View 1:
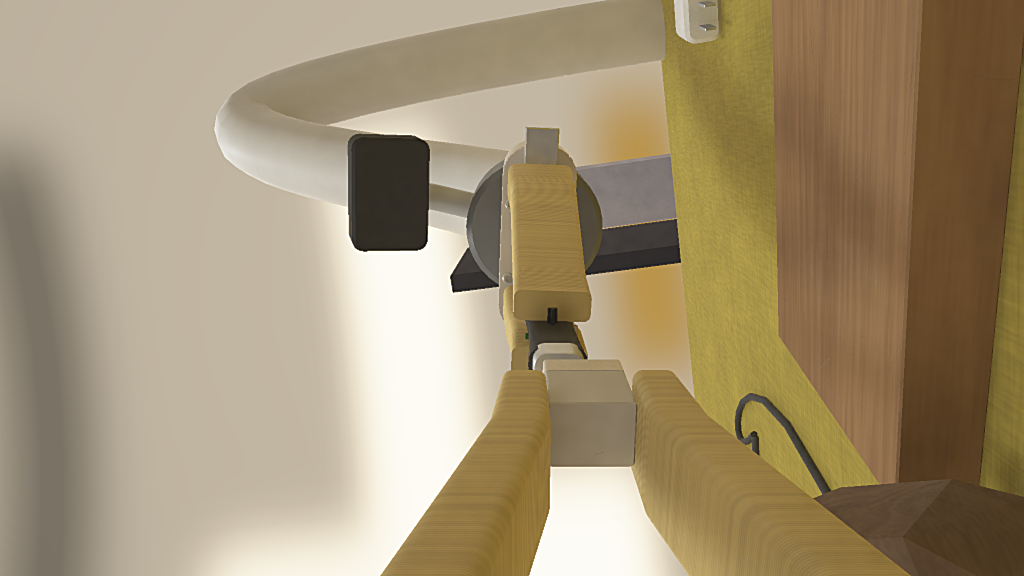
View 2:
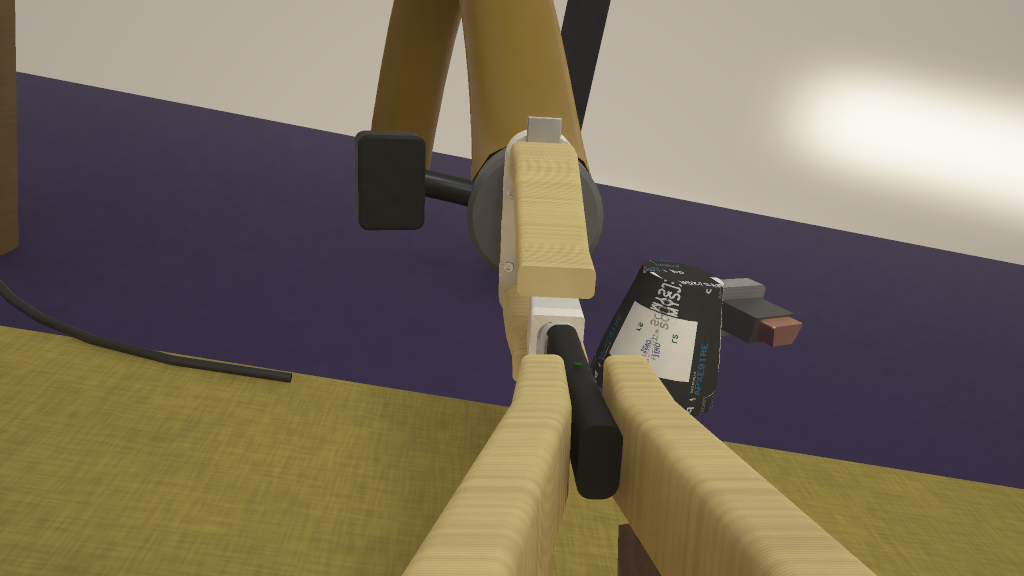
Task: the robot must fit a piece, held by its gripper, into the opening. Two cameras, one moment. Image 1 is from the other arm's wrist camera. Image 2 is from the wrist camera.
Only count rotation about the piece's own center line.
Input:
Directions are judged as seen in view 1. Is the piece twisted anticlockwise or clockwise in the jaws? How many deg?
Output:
Anticlockwise, 2°

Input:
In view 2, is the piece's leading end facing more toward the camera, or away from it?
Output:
Away

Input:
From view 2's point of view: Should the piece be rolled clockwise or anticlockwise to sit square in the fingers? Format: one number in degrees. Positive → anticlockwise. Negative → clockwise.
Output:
2
